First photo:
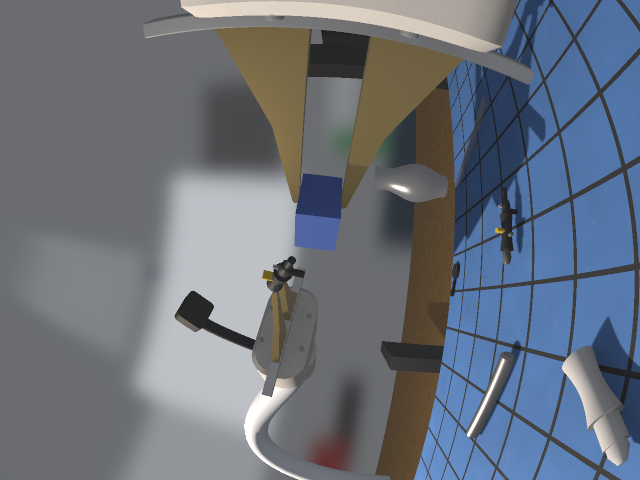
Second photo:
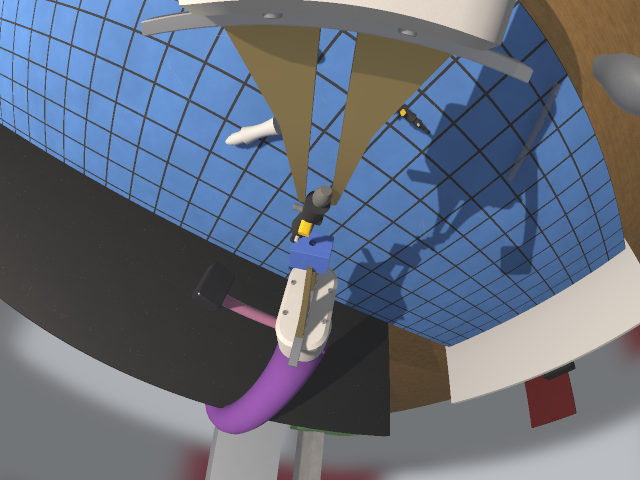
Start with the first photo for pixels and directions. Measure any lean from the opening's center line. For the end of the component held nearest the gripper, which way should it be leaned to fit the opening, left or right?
right
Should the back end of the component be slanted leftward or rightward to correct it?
It should be slanted rightward.
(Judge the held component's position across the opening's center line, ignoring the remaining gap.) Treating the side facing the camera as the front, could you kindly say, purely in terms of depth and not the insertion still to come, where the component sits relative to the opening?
In front of it
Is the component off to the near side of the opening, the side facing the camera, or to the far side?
near
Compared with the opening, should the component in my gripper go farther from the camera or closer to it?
It should go farther from the camera.
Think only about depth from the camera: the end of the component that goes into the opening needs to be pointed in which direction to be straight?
Away from the camera
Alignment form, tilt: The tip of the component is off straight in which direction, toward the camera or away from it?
The tip is off straight by 17° toward the camera.
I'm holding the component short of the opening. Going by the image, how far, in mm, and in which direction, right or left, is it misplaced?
11.7 mm, left
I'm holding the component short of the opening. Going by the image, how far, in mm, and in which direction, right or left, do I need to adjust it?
11.7 mm, right
